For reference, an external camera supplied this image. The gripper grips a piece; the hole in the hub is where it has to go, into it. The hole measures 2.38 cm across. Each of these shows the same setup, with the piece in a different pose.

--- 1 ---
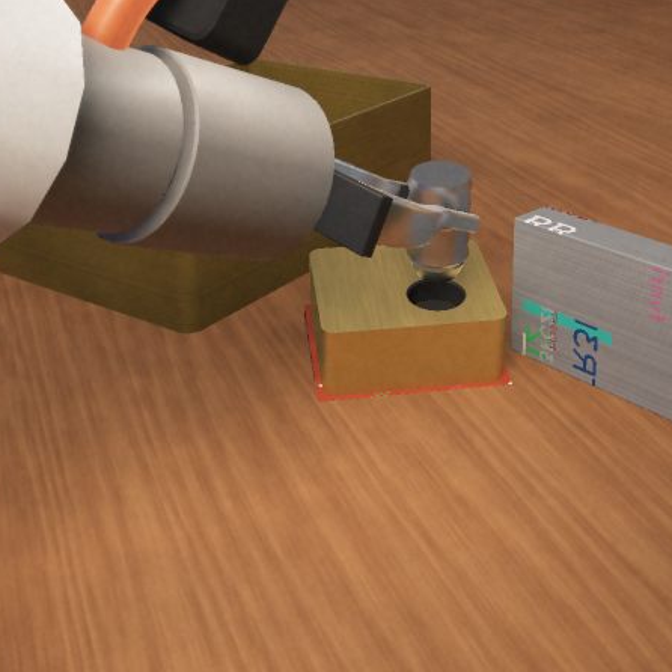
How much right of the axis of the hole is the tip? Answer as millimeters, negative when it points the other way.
0.1
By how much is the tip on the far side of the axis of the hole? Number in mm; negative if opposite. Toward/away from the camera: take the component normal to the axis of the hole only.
6.7
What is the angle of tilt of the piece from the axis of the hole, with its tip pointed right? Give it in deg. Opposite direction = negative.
0.0
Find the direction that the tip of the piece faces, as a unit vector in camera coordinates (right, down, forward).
[-0.03, 0.90, 0.43]

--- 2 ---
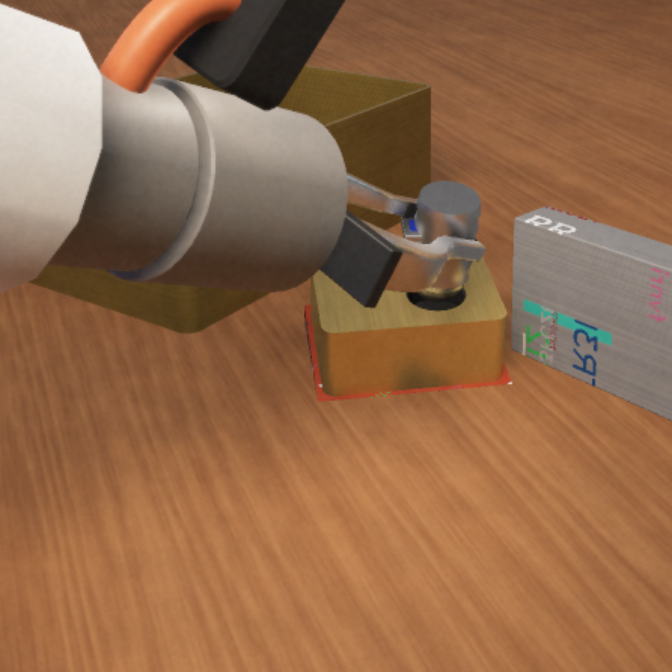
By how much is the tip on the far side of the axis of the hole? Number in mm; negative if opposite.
1.9
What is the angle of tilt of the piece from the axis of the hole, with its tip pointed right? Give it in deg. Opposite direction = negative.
-5.4
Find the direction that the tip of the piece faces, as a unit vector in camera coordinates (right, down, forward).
[-0.12, 0.85, 0.51]

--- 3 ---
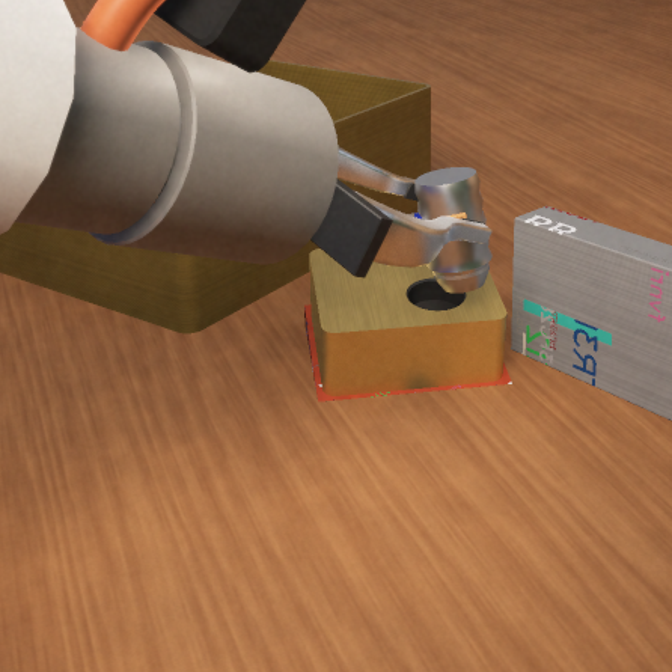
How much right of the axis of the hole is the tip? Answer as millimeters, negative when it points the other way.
11.4
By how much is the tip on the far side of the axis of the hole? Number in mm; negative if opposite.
-11.2
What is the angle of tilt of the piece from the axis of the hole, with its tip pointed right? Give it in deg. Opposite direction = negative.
11.3
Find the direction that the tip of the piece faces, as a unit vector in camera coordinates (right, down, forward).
[0.16, 0.96, 0.24]

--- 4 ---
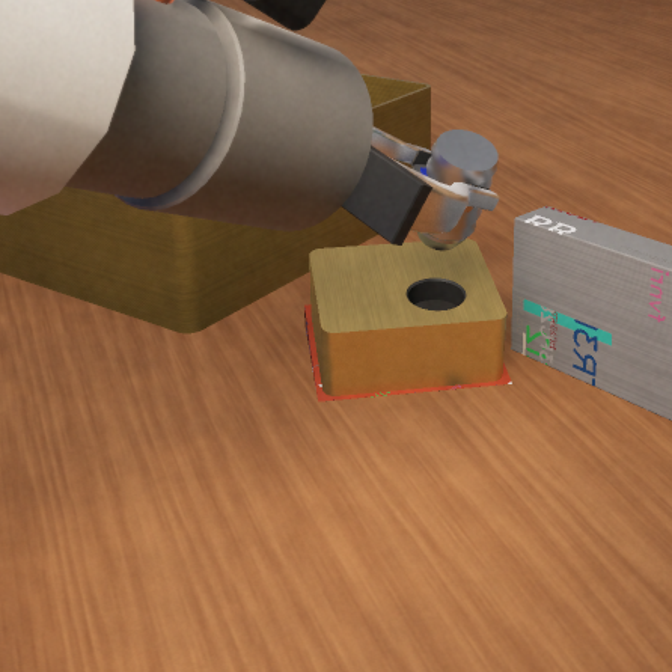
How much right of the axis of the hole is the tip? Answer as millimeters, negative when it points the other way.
0.0
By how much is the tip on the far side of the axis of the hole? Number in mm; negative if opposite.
0.0
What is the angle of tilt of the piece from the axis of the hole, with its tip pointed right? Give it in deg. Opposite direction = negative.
-12.5
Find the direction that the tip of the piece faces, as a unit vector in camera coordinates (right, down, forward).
[-0.24, 0.75, 0.61]
